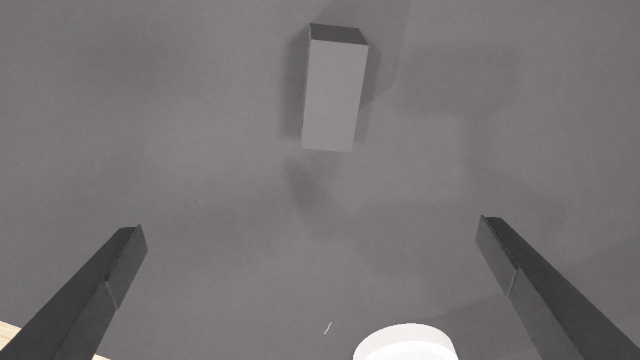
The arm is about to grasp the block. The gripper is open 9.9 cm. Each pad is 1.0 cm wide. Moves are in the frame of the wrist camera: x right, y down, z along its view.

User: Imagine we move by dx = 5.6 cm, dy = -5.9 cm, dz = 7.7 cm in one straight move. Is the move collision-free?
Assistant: No
